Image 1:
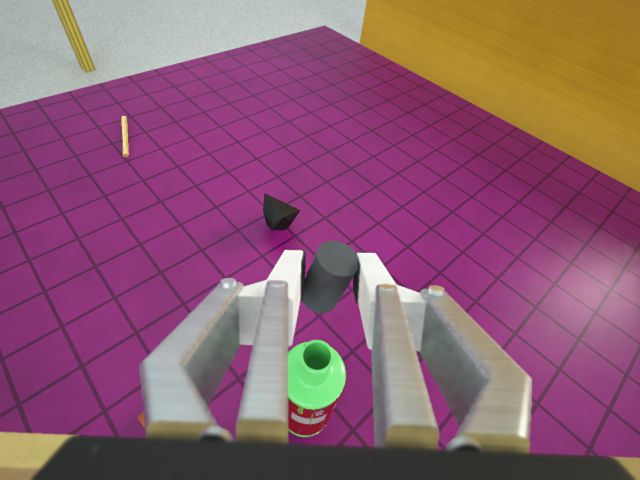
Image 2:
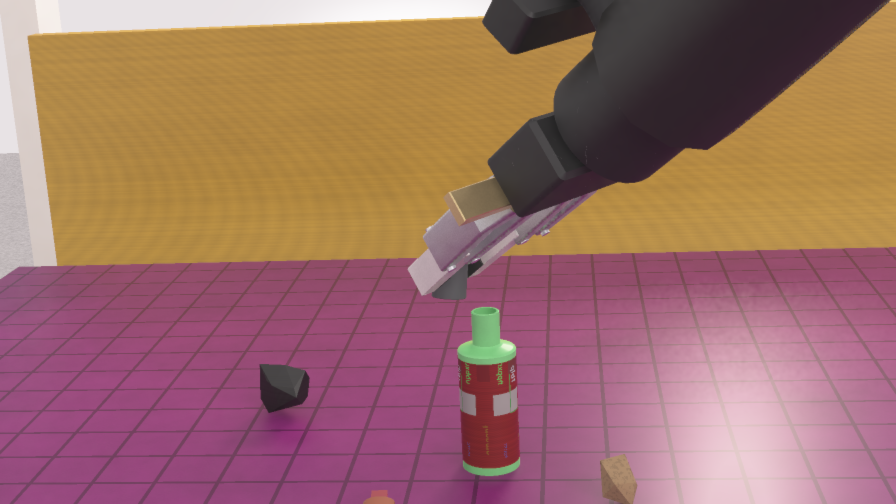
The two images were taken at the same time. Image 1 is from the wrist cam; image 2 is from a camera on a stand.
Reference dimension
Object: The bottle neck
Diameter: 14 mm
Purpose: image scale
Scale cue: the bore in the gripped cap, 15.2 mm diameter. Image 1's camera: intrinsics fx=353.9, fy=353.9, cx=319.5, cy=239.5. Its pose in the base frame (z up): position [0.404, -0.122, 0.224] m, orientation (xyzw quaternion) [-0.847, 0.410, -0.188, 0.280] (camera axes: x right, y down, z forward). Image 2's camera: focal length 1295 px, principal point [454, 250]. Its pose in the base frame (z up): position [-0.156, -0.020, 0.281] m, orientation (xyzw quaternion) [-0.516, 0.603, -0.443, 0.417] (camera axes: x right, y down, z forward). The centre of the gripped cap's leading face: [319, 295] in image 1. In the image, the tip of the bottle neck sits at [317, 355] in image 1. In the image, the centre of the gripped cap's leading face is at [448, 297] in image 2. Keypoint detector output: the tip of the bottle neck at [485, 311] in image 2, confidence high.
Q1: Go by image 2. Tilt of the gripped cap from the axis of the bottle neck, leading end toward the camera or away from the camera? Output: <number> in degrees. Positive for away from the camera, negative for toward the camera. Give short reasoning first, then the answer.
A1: If it were straight, the gripped cap would be seen about 73° from end-on
It's seen about 82° from end-on
Its tail end leans 82 - 73 = 9° away from the camera, so its leading end points toward the camera
Final answer: -9
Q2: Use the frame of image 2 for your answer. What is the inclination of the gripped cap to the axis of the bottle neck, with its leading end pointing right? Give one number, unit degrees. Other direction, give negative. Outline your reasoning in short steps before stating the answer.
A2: Leading end at [448, 297]
10 mm back along its center line: [449, 278]
If it were straight, that would be at [447, 278]
The difference has a component of 1.9 px right
At about 1.95 px/mm, that's 1.9 / 1.95 = 1.0 mm
Its tail end leans asin(1.0 / 10) = 6° that way, so its leading end points left
Final answer: -6
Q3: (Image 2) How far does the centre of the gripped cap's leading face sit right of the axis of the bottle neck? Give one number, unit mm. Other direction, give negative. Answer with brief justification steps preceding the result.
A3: Leading end at [448, 297], bottle neck at [485, 311]
Gap along the axis ≈ 1.8 mm
Pushed straight on, it lands at [449, 300]
Its miss has a component of 35.6 px left
Scale that way ≈ 1.97 px/mm
Offset = 35.6 / 1.97 = 18.1 mm
Final answer: -18.1
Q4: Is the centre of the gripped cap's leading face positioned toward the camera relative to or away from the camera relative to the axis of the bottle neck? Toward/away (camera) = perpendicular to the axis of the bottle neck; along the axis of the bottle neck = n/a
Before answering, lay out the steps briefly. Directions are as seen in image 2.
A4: Image 2: leading end at [448, 297], bottle neck at [485, 311]
Image 1: leading end at [319, 295], bottle neck at [317, 355]
Let g be the gap along the axis, d the offset away from image 2's camera, and s the offset to the right in image 2
s ≈ -18.0 mm
In image 2 it looks 7.8 mm out along the axis: 0.95 g + 0.31 d = 7.8
In image 1 it looks 25.4 mm out along the axis: 0.37 g + 0.8 d - 0.48 s = 25.4
Solving: g = 1.6 mm, d = 20.2 mm
Final answer: away
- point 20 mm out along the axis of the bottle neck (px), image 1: [321, 335]
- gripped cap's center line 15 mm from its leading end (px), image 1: [328, 277]
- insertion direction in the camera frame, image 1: [-0.09, 0.63, 0.77]
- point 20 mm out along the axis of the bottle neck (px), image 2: [483, 272]
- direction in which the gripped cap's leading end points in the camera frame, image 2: [-0.05, 0.99, 0.10]
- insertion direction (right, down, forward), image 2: [0.05, 0.96, 0.26]
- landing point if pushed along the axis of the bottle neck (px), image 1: [318, 297]
